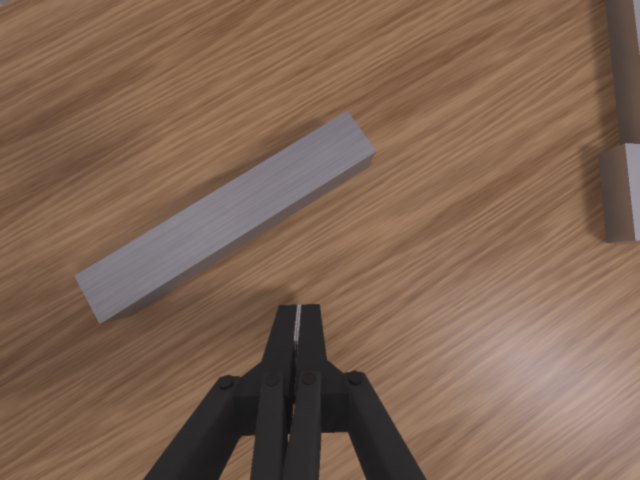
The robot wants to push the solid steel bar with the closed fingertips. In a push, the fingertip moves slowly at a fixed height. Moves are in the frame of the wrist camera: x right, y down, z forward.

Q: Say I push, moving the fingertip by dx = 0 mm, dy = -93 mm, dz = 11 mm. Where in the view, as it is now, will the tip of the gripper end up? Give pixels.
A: (302, 144)

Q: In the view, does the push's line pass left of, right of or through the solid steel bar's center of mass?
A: Right of it

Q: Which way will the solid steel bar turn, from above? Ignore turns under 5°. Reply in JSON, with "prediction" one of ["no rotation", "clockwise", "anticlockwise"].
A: {"prediction": "anticlockwise"}

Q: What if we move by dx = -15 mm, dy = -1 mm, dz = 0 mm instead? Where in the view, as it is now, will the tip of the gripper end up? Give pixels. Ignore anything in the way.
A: (269, 318)

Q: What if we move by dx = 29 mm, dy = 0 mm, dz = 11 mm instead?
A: (354, 313)

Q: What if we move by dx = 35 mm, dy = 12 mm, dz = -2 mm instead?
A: (370, 345)

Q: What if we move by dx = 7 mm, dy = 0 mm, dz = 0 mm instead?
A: (313, 320)
